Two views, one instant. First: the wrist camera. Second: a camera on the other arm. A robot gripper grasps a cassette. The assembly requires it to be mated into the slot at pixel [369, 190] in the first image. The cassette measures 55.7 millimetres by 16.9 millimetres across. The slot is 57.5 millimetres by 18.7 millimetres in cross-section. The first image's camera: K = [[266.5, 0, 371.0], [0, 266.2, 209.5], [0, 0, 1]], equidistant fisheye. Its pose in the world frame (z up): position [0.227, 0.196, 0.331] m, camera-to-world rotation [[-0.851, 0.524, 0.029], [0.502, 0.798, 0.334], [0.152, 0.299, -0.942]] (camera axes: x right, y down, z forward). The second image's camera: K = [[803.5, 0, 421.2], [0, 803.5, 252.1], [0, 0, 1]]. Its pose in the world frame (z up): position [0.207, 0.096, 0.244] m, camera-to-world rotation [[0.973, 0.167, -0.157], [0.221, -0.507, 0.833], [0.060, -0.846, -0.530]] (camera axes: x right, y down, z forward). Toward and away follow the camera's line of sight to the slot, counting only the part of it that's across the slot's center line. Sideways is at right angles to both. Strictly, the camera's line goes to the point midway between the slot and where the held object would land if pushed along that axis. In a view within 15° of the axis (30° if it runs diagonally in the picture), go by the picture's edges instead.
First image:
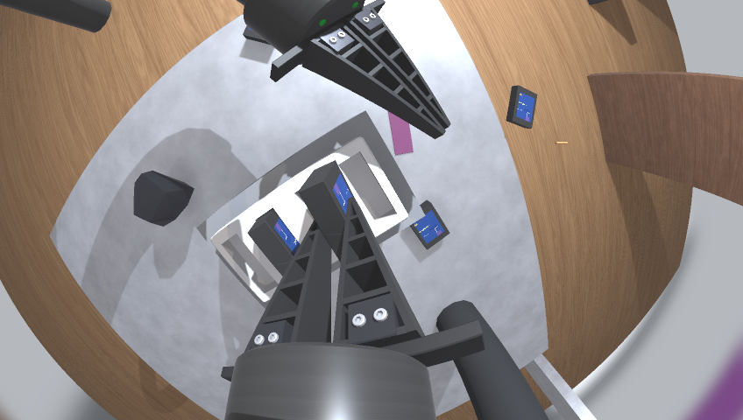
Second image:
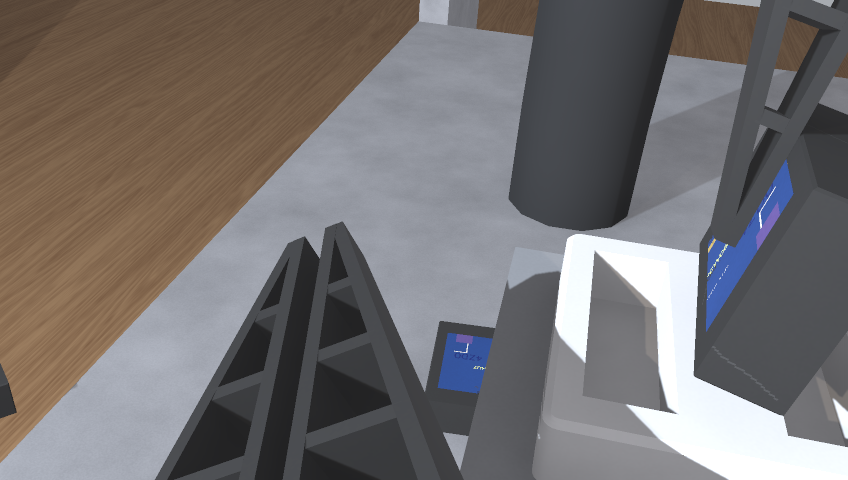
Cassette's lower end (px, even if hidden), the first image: (342, 198)
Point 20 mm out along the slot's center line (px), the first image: (373, 196)
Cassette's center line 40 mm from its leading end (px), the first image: (333, 226)
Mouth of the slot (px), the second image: (630, 320)
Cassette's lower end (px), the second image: (734, 318)
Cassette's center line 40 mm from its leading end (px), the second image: (842, 151)
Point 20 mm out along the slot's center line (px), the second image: (649, 245)
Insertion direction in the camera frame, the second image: [-0.06, 0.85, 0.53]
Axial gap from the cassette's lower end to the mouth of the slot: 10.4 mm
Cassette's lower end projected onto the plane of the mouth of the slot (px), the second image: (721, 357)
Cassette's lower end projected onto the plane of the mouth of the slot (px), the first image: (342, 195)
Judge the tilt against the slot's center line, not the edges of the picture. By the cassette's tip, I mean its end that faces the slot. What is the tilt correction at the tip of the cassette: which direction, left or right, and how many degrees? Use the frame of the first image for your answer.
Left, 10°
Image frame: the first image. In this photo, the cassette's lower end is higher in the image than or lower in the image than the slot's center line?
Lower
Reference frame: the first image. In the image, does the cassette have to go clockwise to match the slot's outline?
No.
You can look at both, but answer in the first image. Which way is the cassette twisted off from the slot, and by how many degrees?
Clockwise, 6°
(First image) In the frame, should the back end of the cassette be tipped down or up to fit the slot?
up
